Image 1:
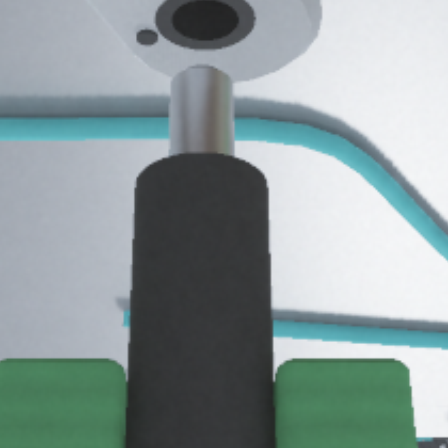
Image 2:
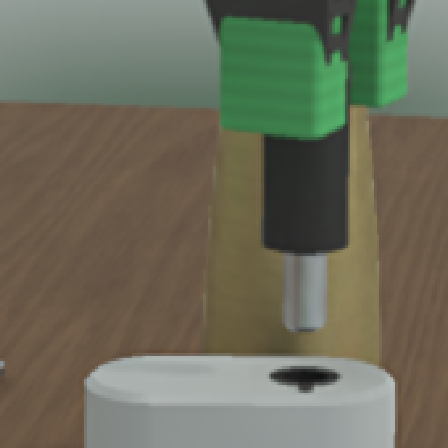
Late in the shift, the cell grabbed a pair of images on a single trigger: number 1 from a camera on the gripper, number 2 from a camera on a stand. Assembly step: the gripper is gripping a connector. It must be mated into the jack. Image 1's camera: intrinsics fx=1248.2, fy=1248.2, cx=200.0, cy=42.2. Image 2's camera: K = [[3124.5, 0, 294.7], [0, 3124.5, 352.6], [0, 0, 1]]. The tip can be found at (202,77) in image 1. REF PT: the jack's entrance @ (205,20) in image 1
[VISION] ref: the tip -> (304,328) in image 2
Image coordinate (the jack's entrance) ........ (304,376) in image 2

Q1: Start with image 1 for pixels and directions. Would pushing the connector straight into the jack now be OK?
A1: Yes. It's lined up and straight, so slide it straight in.
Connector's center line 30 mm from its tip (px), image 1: (200,413)
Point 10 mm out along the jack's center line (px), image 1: (205,112)
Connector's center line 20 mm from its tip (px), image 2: (305,173)
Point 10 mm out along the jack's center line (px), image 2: (305,300)
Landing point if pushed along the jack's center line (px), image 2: (303,377)
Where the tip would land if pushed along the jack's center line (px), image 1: (202,19)
